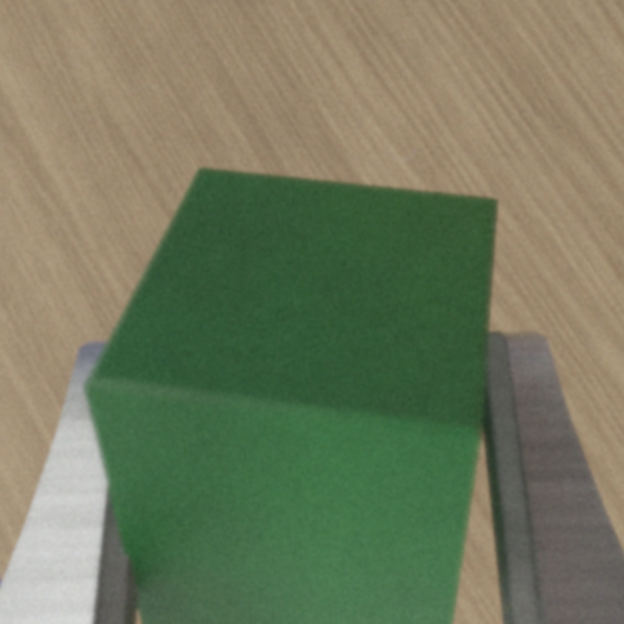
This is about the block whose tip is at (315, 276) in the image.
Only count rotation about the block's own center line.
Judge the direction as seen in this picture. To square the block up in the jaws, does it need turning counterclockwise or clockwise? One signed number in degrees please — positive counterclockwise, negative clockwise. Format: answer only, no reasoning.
12
